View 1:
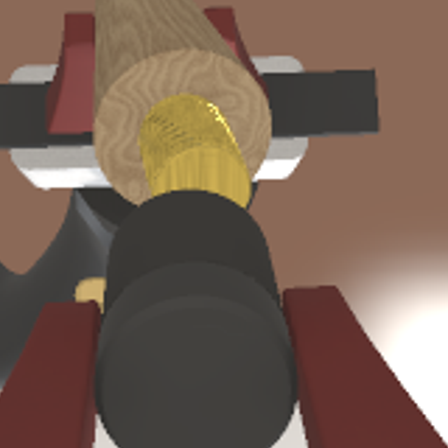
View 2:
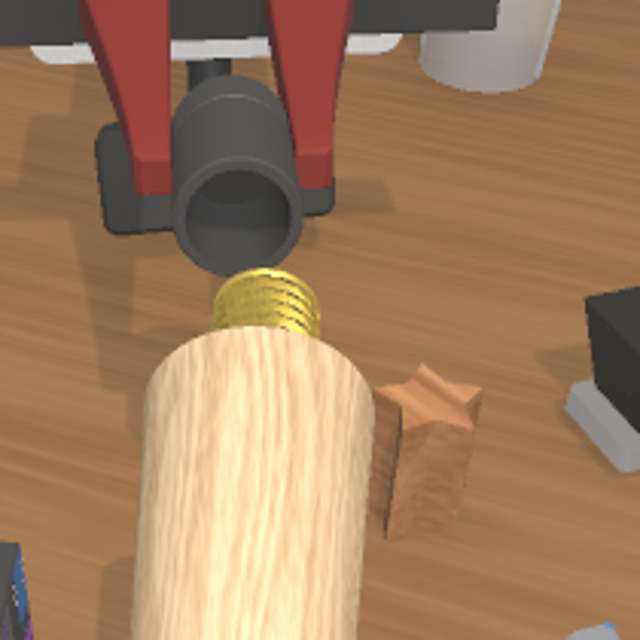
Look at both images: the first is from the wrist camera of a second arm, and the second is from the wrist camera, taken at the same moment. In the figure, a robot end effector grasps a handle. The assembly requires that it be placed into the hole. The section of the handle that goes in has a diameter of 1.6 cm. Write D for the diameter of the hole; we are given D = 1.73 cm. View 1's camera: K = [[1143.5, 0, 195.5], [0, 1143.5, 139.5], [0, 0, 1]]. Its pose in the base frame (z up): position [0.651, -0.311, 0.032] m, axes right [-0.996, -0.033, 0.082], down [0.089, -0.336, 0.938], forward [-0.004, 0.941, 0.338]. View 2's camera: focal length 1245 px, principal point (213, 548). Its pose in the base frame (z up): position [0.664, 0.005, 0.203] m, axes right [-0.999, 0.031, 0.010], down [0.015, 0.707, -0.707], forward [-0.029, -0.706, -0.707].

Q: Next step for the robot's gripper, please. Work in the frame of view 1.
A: Tilt the handle's tail end 6.0 degrees to the right and 7.7 degrees further from the camera, pivoting on its leading end. Shift the handle 2.8 mm to the left. Then push it straight in.
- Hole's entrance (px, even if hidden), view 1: (188, 264)
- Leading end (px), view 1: (202, 192)
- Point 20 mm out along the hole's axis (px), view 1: (185, 211)
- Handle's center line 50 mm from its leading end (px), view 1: (164, 77)
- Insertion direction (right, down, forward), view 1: [0.03, 0.29, -0.96]
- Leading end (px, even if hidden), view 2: (266, 309)
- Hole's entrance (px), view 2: (238, 220)
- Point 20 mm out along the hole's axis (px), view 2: (244, 283)
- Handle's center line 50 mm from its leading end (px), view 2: (247, 575)
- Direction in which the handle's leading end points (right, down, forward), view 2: [0.07, -0.76, 0.64]
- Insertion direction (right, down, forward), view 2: [-0.03, -0.67, 0.74]
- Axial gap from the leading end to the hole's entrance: 26.9 mm
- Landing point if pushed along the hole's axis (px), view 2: (255, 221)
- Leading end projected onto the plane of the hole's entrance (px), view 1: (209, 260)

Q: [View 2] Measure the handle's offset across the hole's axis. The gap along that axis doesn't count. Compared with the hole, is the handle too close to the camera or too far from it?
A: Too far
